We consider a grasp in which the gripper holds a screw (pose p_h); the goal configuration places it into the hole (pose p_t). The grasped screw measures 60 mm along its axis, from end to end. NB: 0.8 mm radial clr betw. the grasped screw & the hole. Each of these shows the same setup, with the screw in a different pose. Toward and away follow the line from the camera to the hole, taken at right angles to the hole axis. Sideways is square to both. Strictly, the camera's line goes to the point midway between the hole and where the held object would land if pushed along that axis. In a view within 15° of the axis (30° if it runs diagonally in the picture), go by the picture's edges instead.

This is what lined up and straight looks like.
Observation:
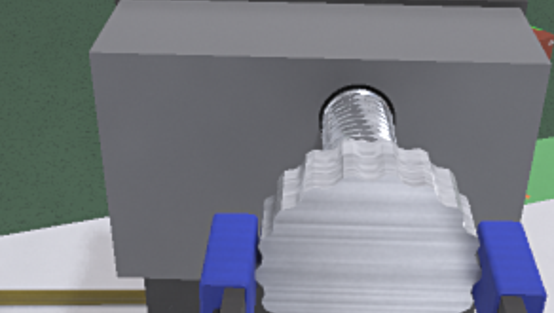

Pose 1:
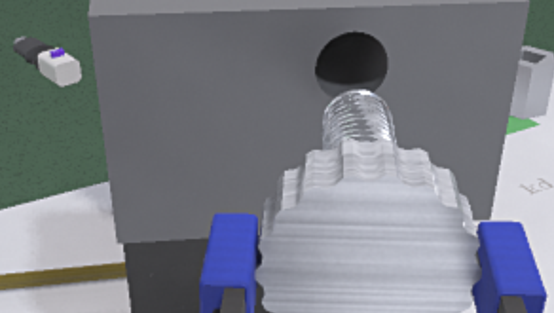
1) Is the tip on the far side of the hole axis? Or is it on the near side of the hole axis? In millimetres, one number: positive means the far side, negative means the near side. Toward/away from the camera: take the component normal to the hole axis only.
5.1
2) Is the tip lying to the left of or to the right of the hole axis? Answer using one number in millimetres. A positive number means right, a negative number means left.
-3.9
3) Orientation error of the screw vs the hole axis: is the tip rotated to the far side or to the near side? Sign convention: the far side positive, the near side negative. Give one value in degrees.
5.5
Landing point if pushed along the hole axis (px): [344, 92]
